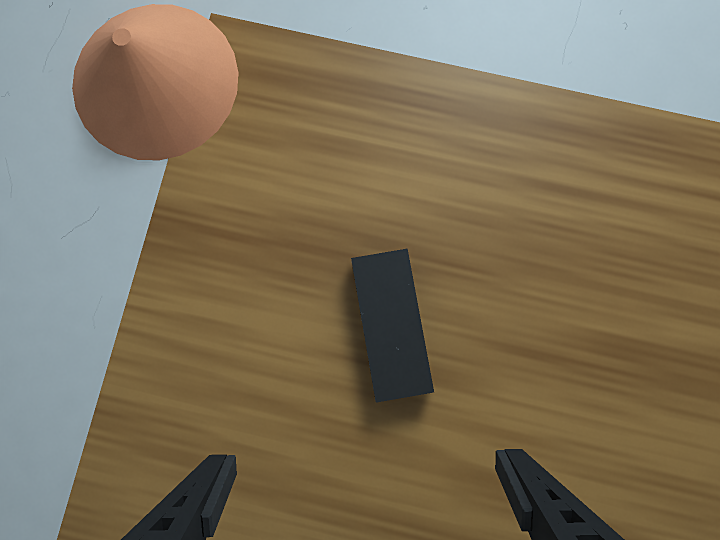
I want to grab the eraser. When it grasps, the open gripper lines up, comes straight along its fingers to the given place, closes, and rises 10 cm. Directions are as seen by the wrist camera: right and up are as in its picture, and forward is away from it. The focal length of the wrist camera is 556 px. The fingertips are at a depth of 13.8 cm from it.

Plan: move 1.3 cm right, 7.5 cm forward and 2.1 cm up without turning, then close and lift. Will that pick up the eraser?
Yes

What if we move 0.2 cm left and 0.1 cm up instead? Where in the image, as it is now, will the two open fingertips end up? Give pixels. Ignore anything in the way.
(229, 461) and (487, 456)

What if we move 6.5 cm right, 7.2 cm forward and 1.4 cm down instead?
(452, 433) and (621, 430)

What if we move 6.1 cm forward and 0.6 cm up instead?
(274, 388) and (453, 384)

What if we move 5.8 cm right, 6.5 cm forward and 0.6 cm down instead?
(435, 419) and (611, 416)
